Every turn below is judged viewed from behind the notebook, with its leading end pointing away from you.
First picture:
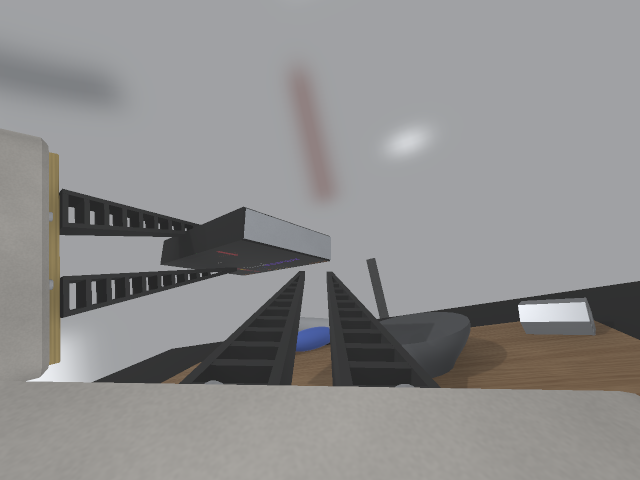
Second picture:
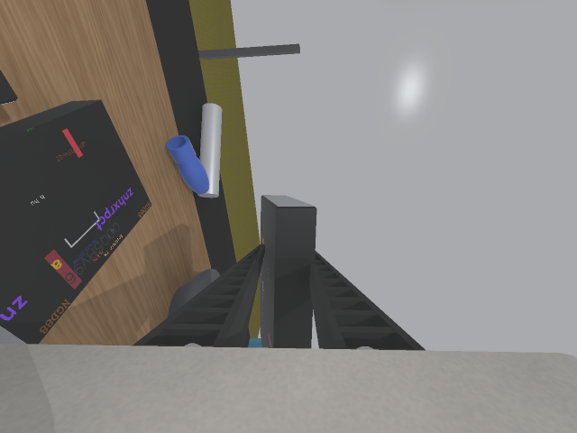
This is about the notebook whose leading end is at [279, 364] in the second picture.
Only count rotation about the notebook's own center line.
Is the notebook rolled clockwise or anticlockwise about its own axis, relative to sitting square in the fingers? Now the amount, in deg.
11° anticlockwise
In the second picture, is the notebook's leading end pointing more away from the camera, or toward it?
Away
